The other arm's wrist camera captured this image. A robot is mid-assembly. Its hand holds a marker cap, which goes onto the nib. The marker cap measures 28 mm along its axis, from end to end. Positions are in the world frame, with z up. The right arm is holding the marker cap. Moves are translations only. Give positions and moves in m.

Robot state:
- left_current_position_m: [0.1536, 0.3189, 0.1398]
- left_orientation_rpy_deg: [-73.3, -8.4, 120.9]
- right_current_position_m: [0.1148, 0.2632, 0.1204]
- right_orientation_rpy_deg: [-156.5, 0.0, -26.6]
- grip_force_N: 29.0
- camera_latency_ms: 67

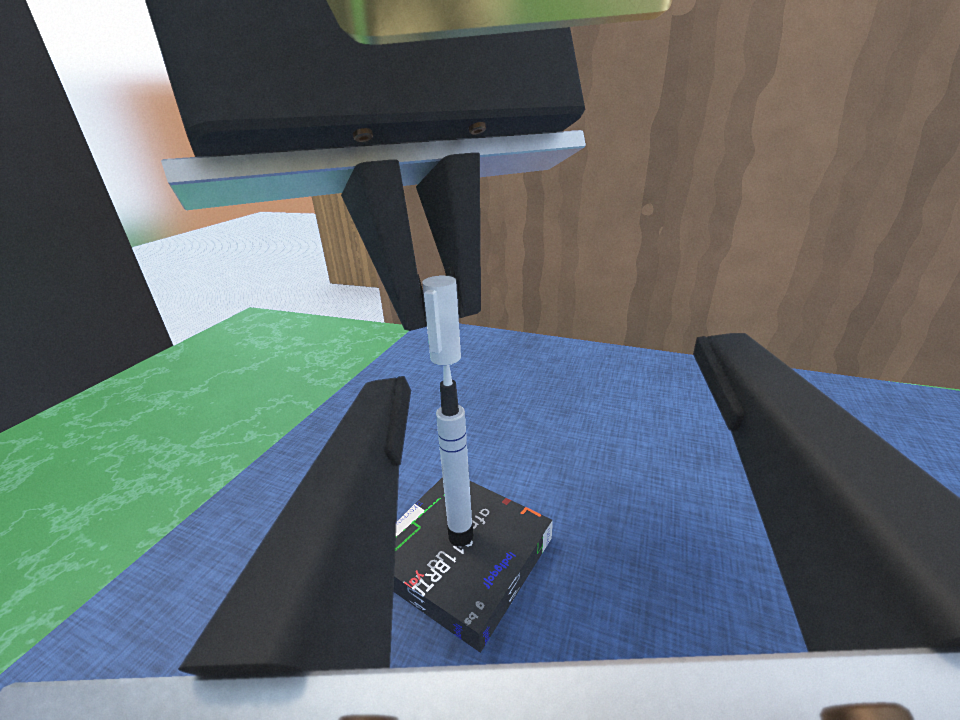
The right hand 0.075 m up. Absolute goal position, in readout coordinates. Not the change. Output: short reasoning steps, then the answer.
Now at [0.1148, 0.2632, 0.1204]
Move by [0.0000, 0.0000, 0.0750]
x: 0.1148 + 0.0000 = 0.1148
y: 0.2632 + 0.0000 = 0.2632
z: 0.1204 + 0.0750 = 0.1954
Answer: [0.1148, 0.2632, 0.1954]
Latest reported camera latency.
67 ms
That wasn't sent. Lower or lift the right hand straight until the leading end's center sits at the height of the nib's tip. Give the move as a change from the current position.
[0.0000, 0.0000, -0.0023]
